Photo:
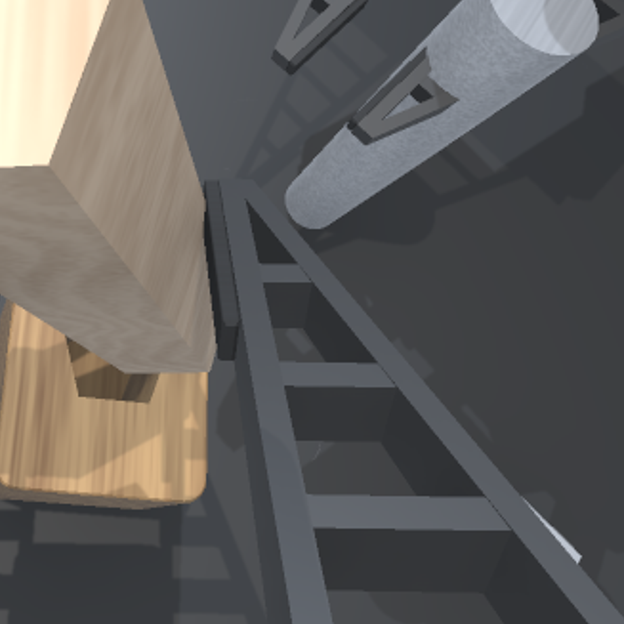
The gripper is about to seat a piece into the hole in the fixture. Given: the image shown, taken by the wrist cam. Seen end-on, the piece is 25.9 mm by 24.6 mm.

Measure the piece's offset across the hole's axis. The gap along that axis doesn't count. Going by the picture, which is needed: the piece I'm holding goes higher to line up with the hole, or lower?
higher

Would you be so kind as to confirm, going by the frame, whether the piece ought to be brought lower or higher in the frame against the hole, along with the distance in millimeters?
Higher, 2 mm

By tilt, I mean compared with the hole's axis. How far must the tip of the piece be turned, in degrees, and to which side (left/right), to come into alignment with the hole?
22 degrees, left

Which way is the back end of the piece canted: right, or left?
It's canted left.

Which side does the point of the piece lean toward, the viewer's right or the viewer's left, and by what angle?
The viewer's right, 22°

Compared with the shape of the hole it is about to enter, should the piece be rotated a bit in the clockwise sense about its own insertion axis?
Yes

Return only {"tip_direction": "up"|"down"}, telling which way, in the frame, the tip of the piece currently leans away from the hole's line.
{"tip_direction": "up"}

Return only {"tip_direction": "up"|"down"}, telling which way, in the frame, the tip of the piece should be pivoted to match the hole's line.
{"tip_direction": "down"}

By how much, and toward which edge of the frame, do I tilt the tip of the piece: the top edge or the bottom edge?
3° toward the bottom edge
